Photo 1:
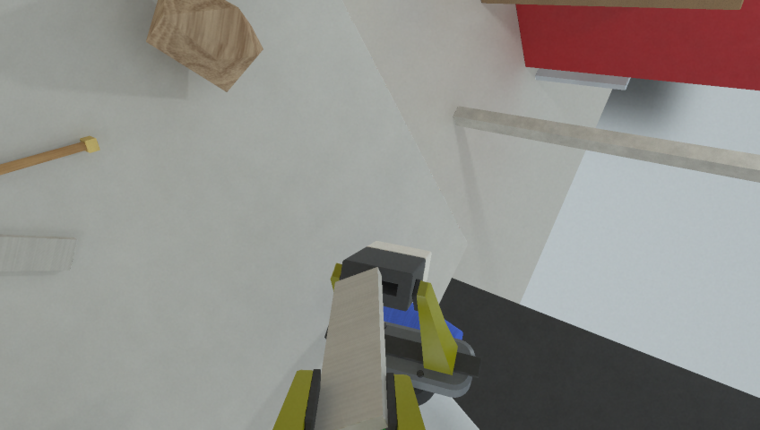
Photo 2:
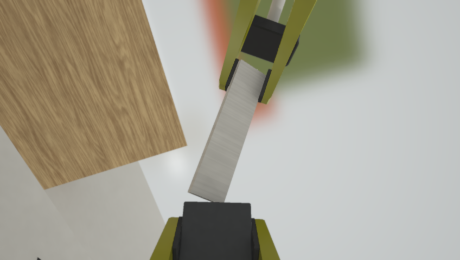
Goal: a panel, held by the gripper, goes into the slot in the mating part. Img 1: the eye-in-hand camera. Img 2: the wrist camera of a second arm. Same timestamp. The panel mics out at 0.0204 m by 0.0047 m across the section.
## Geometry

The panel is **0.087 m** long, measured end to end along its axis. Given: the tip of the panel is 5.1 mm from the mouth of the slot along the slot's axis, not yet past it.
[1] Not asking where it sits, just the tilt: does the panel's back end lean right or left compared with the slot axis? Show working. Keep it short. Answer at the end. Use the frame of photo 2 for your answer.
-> Tip at (205,199)
50 mm back along its center line: (234,118)
If it were straight, that would be at (209,122)
The difference has a component of 24.0 px right
At about 1.61 px/mm, that's 24.0 / 1.61 = 14.9 mm
Its back end leans asin(14.9 / 50) = 17° that way, so its tip points left
Answer: Right
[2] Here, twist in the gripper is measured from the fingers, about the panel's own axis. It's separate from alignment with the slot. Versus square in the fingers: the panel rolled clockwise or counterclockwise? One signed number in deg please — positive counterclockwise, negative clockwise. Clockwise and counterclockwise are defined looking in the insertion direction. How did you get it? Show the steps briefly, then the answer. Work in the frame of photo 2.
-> Across its tip, its midline runs from (188,192) to (221,205)
Square in the fingers, that would run from (187,192) to (223,205)
So it's rolled about 26° counterclockwise
Answer: 26
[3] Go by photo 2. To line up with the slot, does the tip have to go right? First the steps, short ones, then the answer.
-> Tip at (205,199), slot at (217,207)
Gap along the axis ≈ 5.1 mm
Pushed straight in, it lands at (204,208)
Its miss has a component of 12.4 px left
Scale that way ≈ 1.9 px/mm
Offset = 12.4 / 1.9 = 6.5 mm
Answer: Yes
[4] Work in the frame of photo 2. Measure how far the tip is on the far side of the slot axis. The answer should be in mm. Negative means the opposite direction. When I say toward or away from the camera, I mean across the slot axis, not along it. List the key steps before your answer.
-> Photo 2: tip at (205,199), slot at (217,207)
Photo 1: tip at (358,278), slot at (374,285)
Let g be the gap along the axis, d the offset away from photo 2's camera, and s the offset to the right in photo 2
s ≈ -6.5 mm
In photo 2 it looks 4.0 mm out along the axis: 0.96 g - 0.28 d - 0.01 s = 4.0
In photo 1 it looks 3.3 mm out along the axis: 0.36 g - 0.73 d - 0.57 s = 3.3
Solving: g = 5.0 mm, d = 3.0 mm
Answer: 3.0
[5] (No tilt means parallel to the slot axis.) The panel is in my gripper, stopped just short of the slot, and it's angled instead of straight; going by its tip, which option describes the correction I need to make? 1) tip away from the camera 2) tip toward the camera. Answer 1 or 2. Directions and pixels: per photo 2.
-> 2
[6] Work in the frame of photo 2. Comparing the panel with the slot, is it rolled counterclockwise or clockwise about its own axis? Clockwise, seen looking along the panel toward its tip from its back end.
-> Counterclockwise
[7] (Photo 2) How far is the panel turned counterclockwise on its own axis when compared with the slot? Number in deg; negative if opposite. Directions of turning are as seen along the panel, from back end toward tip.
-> 28
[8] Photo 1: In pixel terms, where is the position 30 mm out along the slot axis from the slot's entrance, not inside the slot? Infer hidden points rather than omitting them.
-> (353,304)
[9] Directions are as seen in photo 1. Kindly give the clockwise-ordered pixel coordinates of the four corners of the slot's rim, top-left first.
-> (353,274), (397,284), (396,296), (351,286)
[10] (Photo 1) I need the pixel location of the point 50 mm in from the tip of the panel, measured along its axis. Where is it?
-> (354,346)
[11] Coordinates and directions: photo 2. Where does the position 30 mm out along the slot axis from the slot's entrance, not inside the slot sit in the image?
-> (218,155)
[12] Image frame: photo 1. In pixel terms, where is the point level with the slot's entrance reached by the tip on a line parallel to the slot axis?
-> (361,276)
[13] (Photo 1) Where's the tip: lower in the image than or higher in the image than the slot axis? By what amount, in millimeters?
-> Higher, 3.9 mm
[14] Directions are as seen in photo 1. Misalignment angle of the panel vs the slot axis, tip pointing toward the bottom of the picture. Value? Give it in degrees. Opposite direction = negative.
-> -14
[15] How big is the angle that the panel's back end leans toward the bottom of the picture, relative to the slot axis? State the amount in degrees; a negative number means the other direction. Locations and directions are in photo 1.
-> 14
